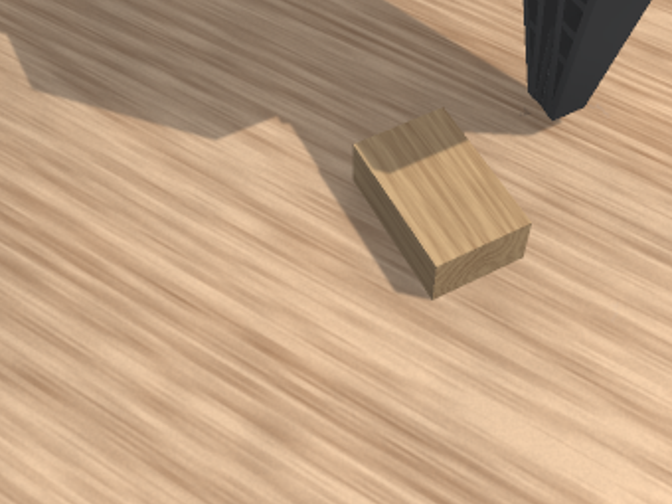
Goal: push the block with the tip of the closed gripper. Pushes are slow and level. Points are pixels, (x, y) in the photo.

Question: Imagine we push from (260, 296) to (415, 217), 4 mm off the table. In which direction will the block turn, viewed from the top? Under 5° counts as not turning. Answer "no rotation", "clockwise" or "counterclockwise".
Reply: no rotation

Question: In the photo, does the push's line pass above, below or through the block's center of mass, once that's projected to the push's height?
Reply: Through it

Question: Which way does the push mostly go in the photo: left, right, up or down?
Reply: right
